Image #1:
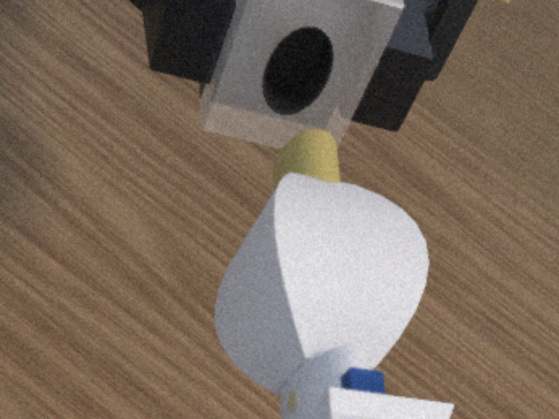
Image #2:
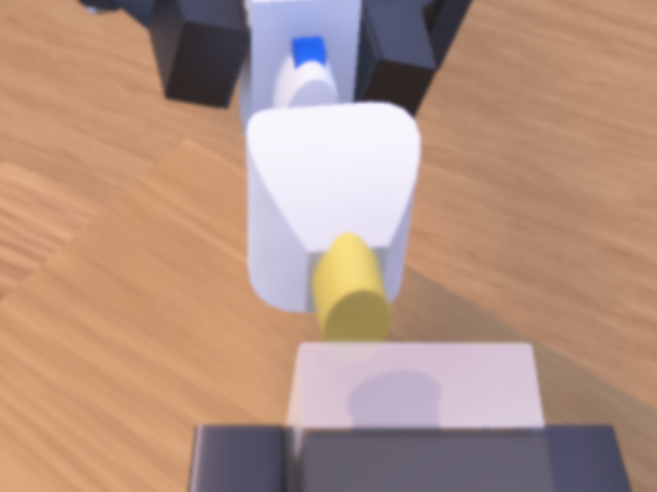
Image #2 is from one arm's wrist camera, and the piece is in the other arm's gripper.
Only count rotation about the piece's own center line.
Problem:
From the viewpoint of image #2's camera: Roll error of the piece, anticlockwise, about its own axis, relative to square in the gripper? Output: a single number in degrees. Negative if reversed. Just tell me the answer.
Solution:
17
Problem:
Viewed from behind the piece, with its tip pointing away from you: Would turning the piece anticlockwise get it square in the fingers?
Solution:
yes
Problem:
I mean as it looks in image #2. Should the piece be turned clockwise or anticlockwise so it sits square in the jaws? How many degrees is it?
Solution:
clockwise, 17 degrees
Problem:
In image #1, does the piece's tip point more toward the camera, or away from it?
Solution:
away
